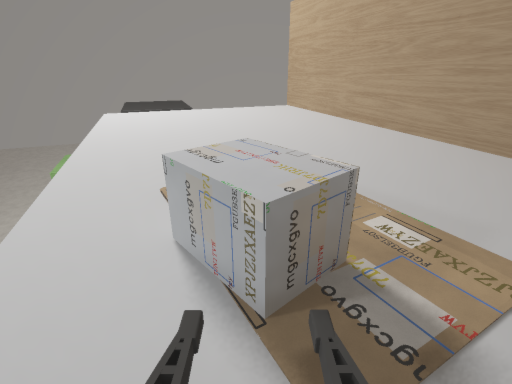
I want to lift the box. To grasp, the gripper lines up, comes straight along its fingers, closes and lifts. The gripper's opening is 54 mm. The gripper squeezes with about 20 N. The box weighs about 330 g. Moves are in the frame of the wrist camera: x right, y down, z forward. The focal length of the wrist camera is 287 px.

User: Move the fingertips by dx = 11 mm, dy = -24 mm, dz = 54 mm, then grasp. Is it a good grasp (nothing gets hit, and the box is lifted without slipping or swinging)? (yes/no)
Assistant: no
